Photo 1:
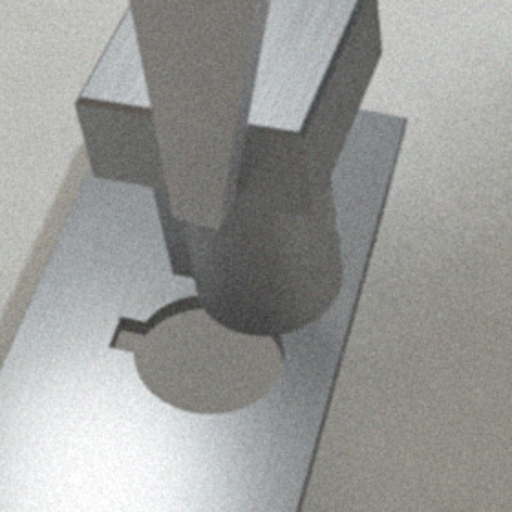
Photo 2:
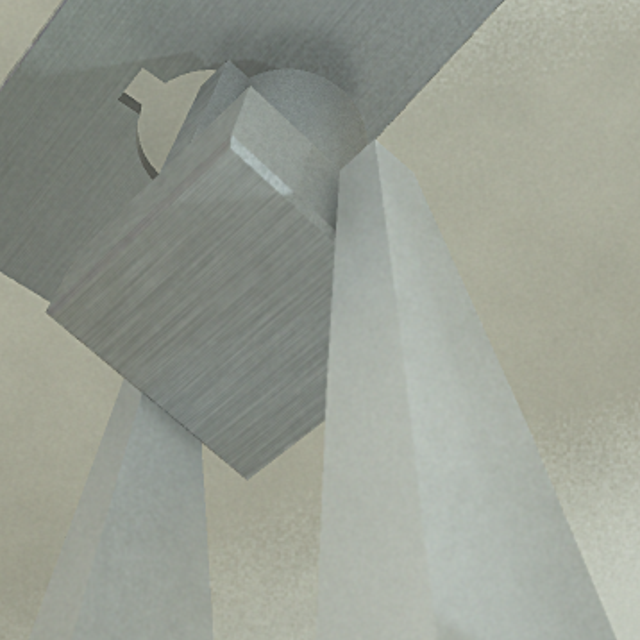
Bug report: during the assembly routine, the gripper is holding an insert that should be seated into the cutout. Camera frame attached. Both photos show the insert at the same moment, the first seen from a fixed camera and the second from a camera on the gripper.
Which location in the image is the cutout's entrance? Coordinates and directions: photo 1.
(208, 352)
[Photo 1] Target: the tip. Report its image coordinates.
(269, 278)
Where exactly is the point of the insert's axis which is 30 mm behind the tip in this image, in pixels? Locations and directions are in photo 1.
(250, 170)
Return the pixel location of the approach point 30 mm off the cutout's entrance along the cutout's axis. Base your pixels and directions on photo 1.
(209, 250)
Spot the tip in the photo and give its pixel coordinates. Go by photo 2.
(289, 142)
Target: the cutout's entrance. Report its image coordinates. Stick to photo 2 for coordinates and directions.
(212, 140)
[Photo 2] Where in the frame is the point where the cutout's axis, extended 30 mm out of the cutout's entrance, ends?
(206, 220)
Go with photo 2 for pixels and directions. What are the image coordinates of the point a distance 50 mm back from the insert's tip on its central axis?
(251, 278)
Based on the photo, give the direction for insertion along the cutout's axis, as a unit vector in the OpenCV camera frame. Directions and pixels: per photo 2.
[0.01, -0.53, 0.85]
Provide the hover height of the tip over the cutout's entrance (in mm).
10.5 mm
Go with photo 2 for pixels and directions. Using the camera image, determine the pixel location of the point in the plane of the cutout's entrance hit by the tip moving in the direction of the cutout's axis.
(288, 117)
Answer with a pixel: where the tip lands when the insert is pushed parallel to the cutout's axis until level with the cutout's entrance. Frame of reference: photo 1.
(267, 312)
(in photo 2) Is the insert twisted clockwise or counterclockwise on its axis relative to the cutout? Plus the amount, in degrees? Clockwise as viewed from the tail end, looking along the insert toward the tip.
Clockwise, 4.9°
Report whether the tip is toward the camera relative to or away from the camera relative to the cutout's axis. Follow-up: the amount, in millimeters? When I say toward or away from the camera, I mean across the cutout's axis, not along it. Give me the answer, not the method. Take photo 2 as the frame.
Toward, 5.0 mm
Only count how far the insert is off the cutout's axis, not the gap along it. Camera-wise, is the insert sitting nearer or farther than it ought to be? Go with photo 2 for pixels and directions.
nearer
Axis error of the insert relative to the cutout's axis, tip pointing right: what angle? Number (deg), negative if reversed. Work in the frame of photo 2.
7.7
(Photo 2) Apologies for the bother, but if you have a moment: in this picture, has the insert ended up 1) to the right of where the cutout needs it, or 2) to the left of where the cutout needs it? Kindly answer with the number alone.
1
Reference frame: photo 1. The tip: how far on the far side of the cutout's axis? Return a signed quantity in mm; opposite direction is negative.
10.4
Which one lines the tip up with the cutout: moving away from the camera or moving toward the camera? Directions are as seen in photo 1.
Toward
